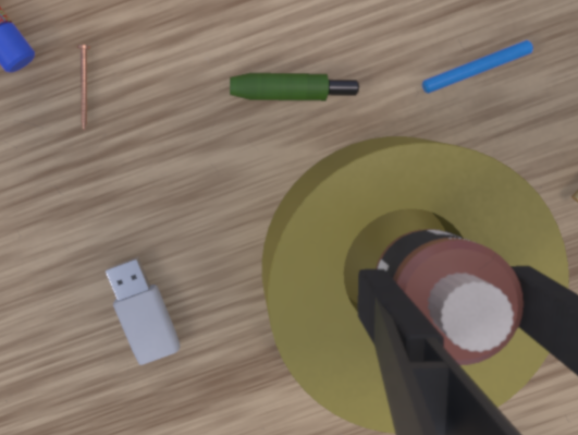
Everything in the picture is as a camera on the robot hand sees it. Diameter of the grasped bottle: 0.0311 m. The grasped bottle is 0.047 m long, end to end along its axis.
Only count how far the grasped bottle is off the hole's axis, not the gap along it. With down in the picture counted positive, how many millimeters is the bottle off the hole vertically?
0.9 mm

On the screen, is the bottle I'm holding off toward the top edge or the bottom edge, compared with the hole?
bottom

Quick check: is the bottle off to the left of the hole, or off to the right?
It's off to the right.

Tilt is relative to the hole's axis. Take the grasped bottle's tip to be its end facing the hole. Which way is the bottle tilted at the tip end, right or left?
Right

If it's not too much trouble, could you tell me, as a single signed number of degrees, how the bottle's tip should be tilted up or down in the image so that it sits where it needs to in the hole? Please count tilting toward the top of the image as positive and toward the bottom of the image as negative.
+8.2°

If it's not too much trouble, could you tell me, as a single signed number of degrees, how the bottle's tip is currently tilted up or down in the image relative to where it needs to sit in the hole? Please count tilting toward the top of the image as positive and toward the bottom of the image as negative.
-8.2°
